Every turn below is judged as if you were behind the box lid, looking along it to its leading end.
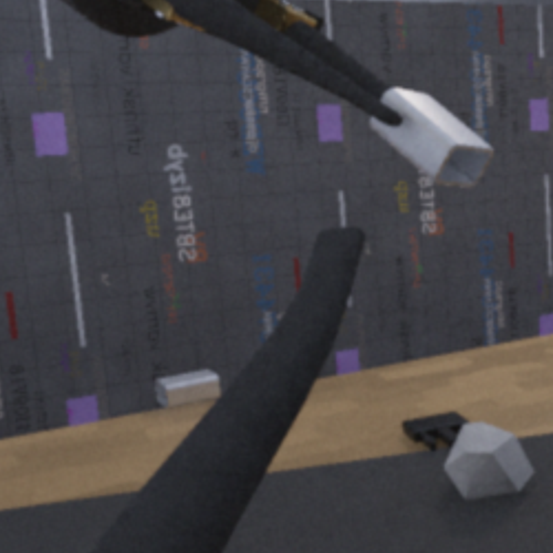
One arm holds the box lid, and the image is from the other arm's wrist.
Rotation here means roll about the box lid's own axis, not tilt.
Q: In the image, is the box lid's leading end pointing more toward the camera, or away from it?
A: toward
